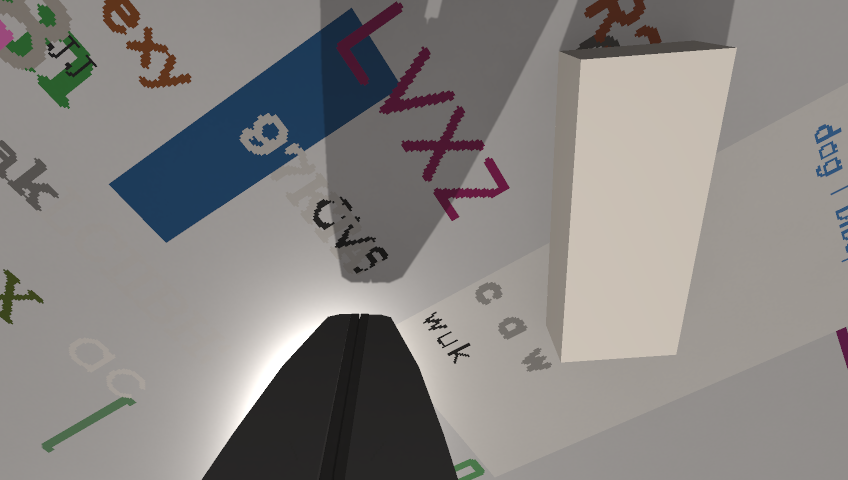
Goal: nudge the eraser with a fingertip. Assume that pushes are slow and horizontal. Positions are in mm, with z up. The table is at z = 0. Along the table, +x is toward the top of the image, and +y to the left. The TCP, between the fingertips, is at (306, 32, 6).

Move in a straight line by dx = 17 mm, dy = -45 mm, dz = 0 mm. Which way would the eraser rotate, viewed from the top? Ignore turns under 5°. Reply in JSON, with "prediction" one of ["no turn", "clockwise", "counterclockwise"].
{"prediction": "counterclockwise"}
